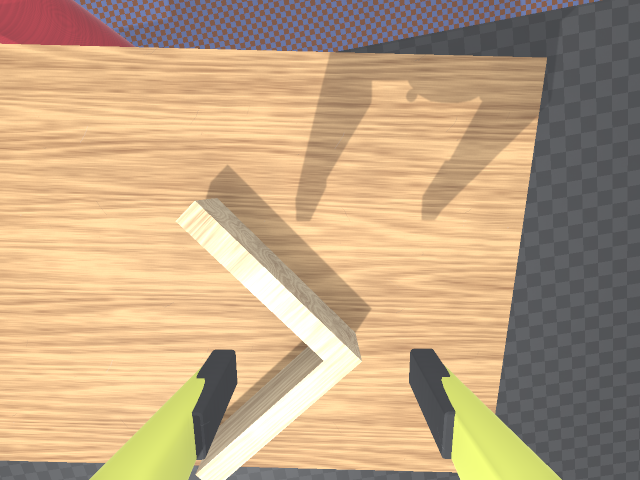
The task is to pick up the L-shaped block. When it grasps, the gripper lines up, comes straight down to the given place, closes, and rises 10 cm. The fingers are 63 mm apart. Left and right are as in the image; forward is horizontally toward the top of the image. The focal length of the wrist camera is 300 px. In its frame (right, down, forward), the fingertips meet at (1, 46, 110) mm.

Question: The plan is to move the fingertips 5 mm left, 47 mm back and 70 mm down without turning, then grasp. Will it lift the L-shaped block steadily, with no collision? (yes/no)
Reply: yes
